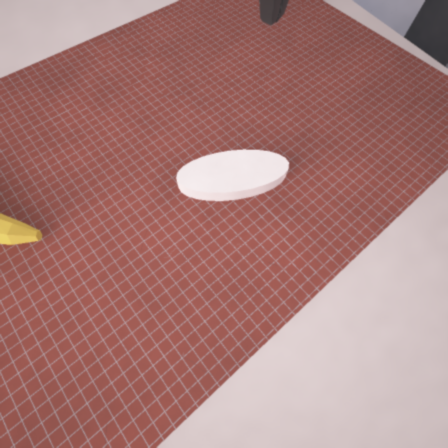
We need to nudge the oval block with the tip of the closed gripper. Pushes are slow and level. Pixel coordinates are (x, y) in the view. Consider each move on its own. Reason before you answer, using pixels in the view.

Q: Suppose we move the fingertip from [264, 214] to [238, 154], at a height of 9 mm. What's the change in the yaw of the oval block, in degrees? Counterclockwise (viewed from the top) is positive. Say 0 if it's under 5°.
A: Center of mass: [233, 174]
Looking along the push, its line passes 13 mm right of the center of mass.
Pushing on the right turns it counterclockwise.
Answer: 47

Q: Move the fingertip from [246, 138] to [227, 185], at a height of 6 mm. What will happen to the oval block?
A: Center of mass: [233, 174]
Looking along the push, its line passes 2 mm right of the center of mass.
That leaves almost no lever to turn it.
Answer: It slides along with almost no turn.
